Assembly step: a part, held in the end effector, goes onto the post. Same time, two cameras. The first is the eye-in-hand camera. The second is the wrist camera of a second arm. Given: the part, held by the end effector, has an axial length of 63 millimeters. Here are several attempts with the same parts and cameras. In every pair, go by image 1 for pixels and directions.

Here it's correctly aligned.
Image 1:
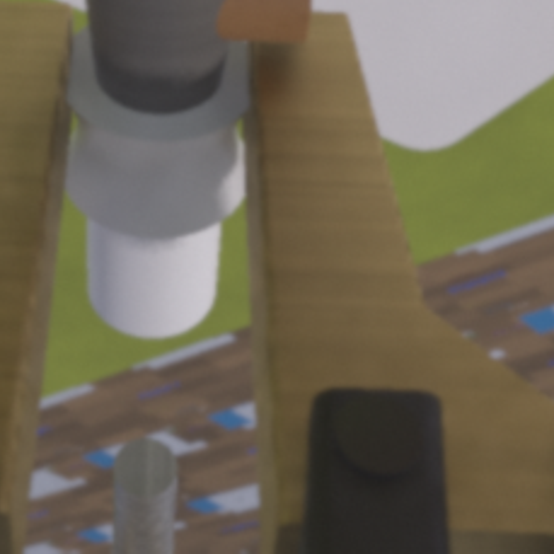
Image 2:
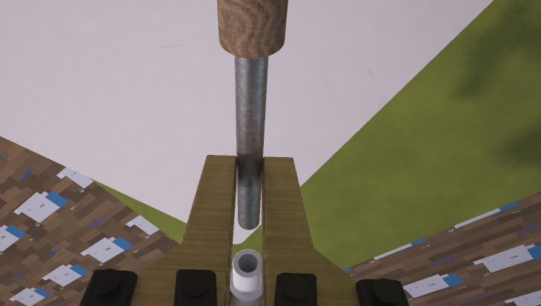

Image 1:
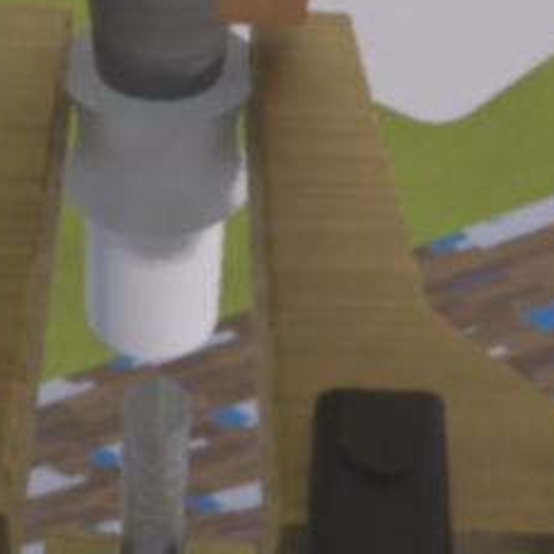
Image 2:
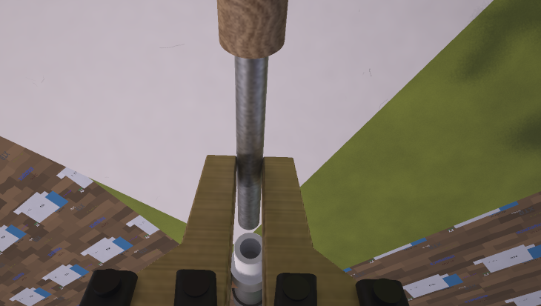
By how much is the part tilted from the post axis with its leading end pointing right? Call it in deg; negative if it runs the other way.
0
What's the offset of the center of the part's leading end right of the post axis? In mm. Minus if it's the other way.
-0.8
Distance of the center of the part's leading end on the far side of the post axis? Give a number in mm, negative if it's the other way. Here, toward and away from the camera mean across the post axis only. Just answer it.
-1.1
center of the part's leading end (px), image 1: [151, 311]
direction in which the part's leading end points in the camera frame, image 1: [-0.02, 0.87, 0.50]

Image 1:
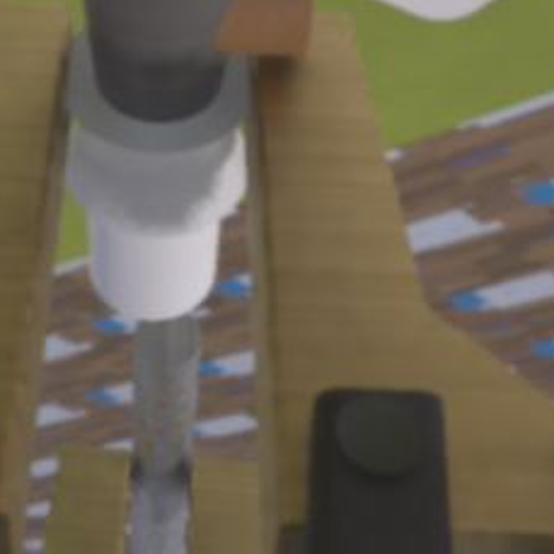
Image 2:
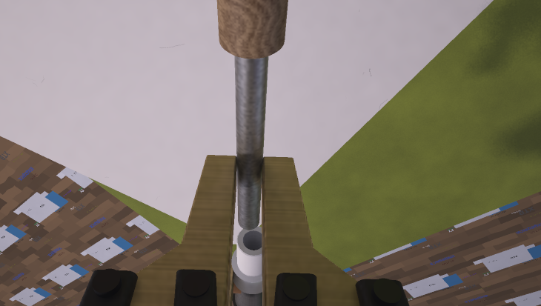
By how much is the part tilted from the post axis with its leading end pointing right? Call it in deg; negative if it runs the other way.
0
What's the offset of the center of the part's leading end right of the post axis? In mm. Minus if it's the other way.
-1.8
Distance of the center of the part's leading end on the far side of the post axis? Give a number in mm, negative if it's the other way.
-0.1
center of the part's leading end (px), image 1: [152, 266]
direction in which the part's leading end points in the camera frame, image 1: [-0.01, 0.73, 0.68]

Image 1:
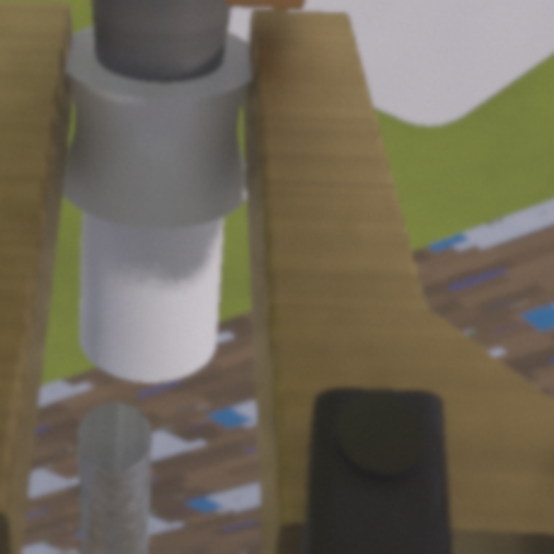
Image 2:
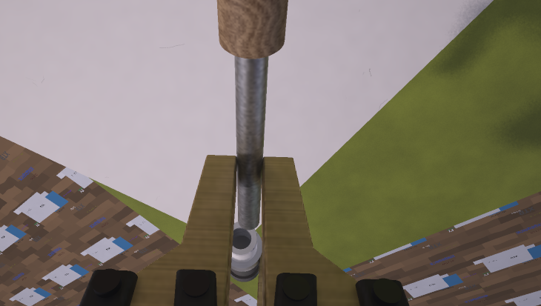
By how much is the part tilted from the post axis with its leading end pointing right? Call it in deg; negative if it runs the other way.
-1
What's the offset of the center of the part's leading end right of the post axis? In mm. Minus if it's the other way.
2.7
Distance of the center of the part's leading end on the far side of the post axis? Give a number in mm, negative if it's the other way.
0.8
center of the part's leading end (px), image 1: [147, 340]
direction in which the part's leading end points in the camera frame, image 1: [-0.03, 0.94, 0.34]

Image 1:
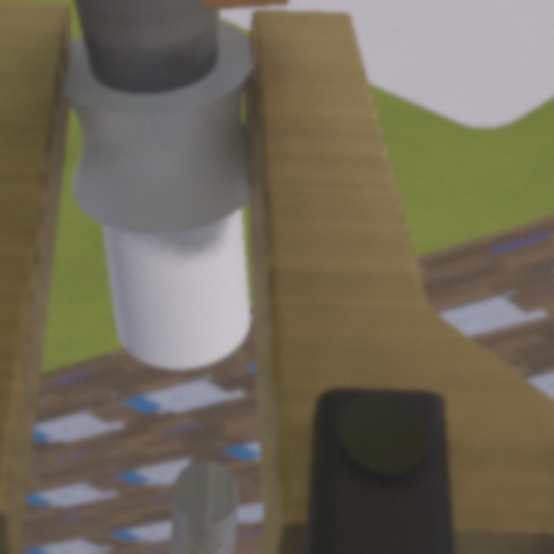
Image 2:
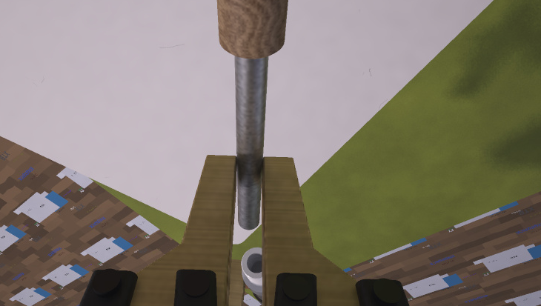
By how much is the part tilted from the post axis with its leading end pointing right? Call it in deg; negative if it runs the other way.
8
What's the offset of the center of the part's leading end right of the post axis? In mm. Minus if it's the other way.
-3.1
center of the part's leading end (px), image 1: [183, 323]
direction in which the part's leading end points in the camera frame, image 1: [0.10, 0.90, 0.43]

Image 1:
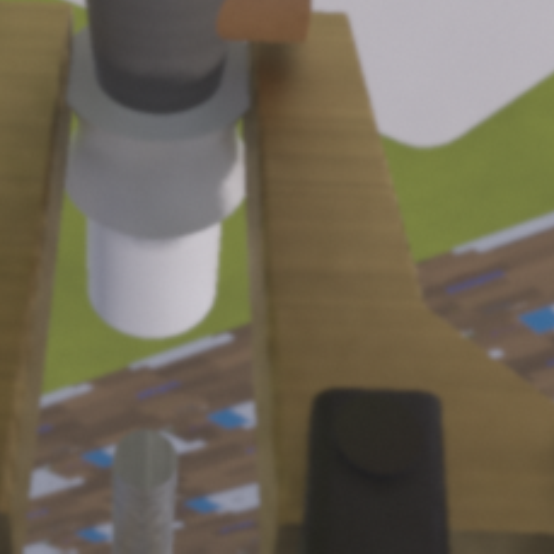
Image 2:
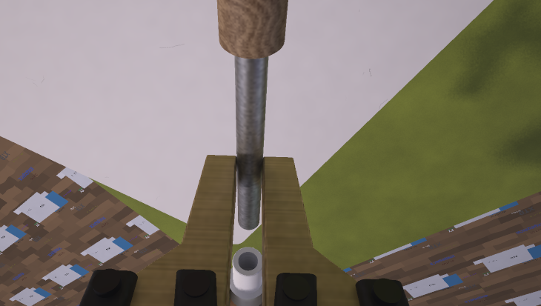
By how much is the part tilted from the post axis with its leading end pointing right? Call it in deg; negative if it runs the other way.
0
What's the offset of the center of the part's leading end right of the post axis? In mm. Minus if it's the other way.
0.0
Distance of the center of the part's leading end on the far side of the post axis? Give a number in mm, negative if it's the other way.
0.0
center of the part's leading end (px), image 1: [151, 286]
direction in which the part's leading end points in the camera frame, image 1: [-0.02, 0.79, 0.61]
